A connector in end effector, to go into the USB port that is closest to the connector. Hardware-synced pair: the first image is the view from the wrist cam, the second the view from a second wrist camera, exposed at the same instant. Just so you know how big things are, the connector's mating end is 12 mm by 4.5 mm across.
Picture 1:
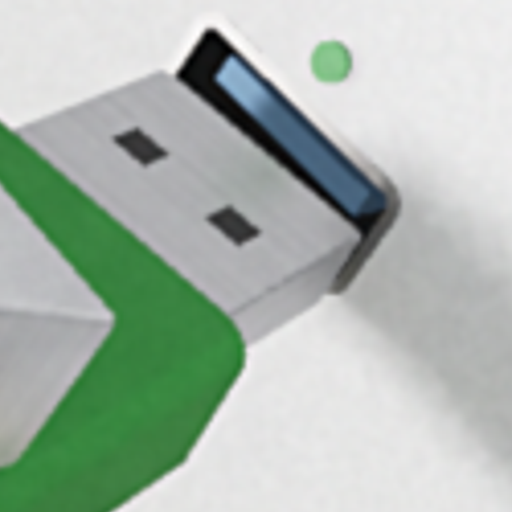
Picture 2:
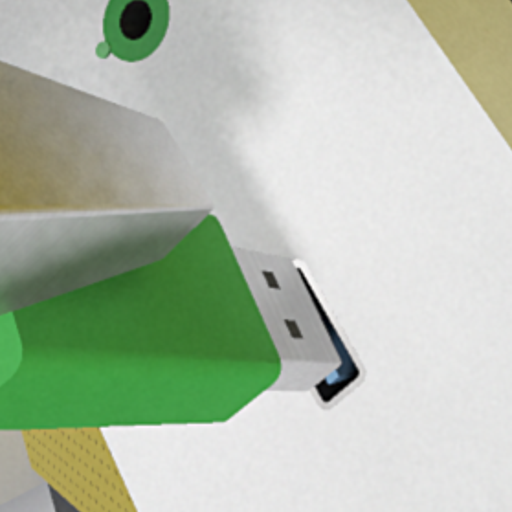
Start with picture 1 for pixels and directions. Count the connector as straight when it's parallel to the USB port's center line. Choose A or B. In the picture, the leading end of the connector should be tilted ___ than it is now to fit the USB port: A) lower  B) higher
A
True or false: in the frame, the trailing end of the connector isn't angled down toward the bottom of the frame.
False
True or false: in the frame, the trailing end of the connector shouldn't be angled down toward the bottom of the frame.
True
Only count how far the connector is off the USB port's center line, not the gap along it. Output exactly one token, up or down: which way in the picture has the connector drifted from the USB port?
down
